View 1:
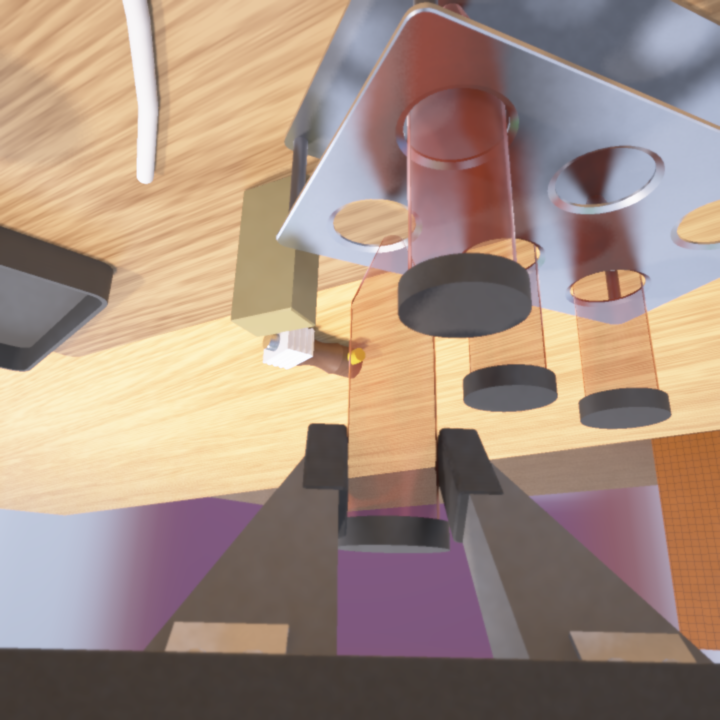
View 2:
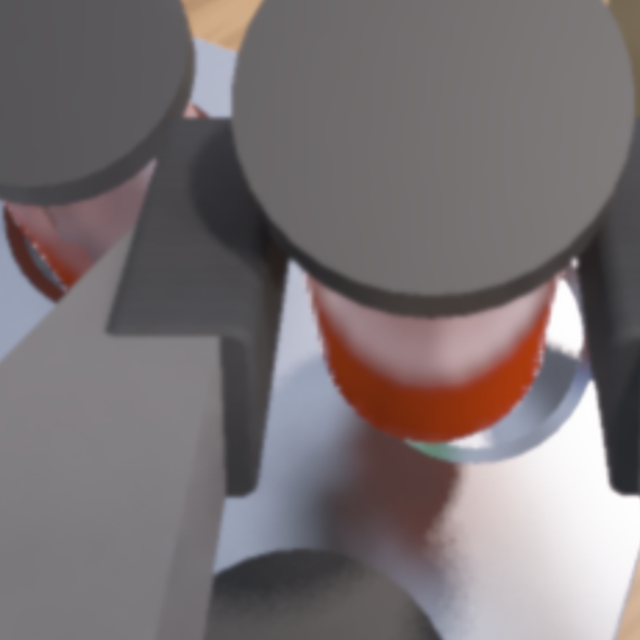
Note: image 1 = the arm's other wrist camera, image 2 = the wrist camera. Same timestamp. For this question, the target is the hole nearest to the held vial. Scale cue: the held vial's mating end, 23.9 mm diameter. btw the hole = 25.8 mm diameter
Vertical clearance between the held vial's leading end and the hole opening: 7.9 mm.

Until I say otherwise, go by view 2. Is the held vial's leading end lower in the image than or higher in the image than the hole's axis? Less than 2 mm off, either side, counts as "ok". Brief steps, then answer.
Tip at [432, 369], hole at [475, 333]
Gap along the axis ≈ 7.9 mm
Pushed straight in, it lands at [432, 383]
Its miss has a component of 50.7 px toward the bottom of the picture
Scale that way ≈ 8.6 px/mm
Offset = 50.7 / 8.6 = 5.9 mm
=> Lower
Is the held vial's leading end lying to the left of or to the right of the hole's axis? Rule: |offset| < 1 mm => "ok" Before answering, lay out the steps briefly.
Tip at [432, 369], hole at [475, 333]
Gap along the axis ≈ 7.9 mm
Pushed straight in, it lands at [432, 383]
Its miss has a component of 42.8 px left
Scale that way ≈ 8.35 px/mm
Offset = 42.8 / 8.35 = 5.1 mm
=> Left
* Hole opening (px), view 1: [374, 227]
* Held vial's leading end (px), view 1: [392, 240]
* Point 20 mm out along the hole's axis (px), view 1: [373, 285]
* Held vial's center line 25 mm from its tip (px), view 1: [392, 316]
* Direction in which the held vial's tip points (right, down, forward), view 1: [0.02, -0.94, 0.35]
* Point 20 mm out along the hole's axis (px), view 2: [479, 289]
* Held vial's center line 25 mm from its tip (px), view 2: [432, 314]
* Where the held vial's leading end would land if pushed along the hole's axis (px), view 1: [392, 217]
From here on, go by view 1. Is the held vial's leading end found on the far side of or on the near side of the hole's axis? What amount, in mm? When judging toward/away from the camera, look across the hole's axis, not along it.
Near side, 5.4 mm
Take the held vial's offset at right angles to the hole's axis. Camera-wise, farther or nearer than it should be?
Nearer
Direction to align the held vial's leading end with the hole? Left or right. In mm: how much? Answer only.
Left, 5.6 mm
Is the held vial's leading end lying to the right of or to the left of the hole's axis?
Right
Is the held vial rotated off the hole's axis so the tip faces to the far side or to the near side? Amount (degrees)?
0°
